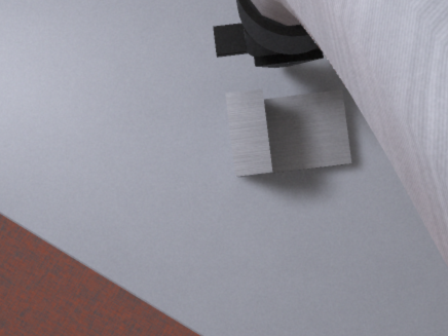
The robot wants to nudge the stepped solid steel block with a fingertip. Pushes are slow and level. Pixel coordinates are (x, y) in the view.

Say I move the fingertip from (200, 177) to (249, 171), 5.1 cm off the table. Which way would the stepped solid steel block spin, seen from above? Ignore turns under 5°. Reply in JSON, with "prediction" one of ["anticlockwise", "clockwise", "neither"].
{"prediction": "anticlockwise"}
